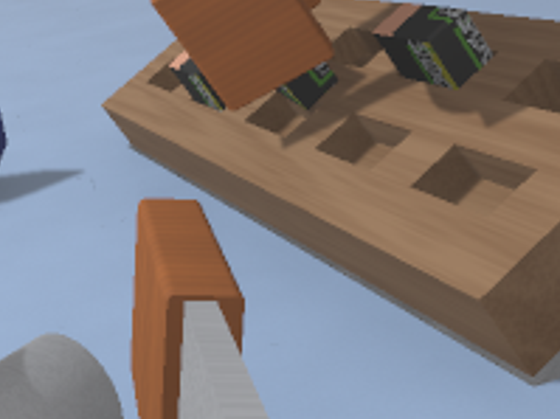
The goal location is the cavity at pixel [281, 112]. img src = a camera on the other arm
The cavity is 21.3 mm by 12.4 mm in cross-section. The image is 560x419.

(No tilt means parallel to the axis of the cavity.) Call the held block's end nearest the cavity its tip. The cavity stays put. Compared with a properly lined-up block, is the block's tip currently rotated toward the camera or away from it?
The tip is rotated 5° away from the camera.
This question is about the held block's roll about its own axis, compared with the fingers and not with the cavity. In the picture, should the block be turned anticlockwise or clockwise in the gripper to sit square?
clockwise
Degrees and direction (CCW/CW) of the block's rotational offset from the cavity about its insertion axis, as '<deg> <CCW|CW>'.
7 CW
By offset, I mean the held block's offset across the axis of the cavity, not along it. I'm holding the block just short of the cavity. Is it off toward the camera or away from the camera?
It's off away from the camera.
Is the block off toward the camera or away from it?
away
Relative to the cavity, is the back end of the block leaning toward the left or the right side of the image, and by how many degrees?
Toward the left side, 4 degrees
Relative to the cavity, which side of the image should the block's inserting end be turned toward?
Left
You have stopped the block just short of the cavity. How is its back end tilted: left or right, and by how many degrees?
Left, 4°
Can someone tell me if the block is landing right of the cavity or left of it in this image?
It's landing right of it.
